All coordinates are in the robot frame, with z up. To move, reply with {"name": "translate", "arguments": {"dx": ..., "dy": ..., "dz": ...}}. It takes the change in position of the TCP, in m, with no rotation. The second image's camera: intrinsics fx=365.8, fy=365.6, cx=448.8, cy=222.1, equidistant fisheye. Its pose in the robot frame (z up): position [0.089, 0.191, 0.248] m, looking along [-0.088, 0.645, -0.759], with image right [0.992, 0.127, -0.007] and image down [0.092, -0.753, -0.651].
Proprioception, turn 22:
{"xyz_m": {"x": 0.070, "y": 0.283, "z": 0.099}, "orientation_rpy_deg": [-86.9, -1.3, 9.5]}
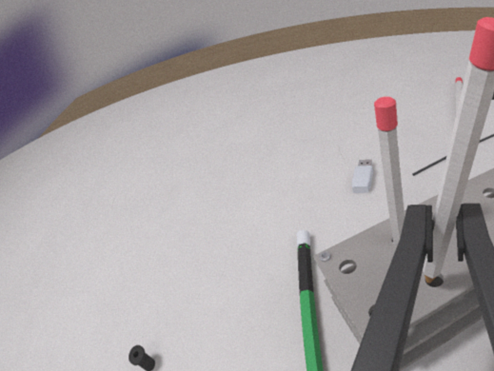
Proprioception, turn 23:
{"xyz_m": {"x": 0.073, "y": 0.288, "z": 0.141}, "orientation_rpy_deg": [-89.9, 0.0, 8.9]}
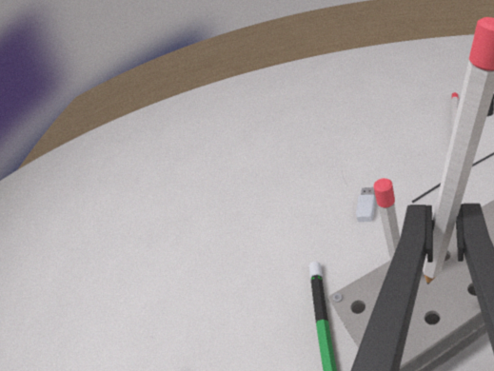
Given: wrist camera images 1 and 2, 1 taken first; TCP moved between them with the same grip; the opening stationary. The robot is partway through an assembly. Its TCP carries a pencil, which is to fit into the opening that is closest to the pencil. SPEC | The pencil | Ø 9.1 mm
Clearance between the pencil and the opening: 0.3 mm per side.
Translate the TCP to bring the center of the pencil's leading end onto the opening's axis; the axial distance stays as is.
{"name": "translate", "arguments": {"dx": 0.000, "dy": 0.003, "dz": 0.000}}
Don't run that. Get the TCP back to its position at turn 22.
{"name": "translate", "arguments": {"dx": -0.003, "dy": -0.005, "dz": -0.042}}
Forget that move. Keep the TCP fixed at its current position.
{"name": "translate", "arguments": {"dx": 0.000, "dy": 0.000, "dz": 0.000}}
